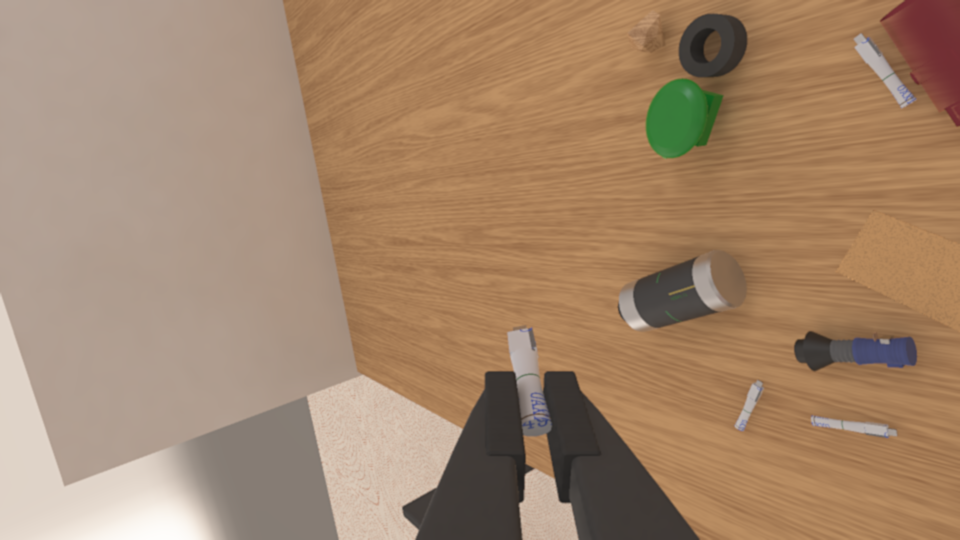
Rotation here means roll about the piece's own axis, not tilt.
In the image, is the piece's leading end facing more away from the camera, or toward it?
away
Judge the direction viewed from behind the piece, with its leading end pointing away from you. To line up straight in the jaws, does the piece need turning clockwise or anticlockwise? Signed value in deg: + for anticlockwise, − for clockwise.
-12
